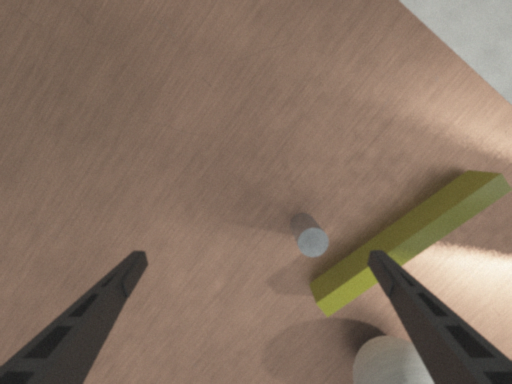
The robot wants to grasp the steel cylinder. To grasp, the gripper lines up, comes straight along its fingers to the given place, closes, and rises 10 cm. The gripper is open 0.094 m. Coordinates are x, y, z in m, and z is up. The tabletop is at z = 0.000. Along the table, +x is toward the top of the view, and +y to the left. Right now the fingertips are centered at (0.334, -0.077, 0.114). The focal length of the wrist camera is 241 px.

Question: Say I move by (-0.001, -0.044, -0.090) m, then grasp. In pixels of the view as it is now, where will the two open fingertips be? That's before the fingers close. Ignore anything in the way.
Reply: (252, 208) and (371, 208)

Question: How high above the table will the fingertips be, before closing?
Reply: 0.024 m

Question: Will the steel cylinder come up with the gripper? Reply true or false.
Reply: false

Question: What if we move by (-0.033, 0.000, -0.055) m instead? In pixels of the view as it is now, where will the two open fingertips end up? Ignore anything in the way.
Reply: (187, 267) and (327, 267)

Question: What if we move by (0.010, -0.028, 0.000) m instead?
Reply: (212, 236) and (438, 235)

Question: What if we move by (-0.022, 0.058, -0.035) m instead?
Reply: (77, 265) and (237, 264)

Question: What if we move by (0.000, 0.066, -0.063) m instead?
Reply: (92, 216) and (230, 216)
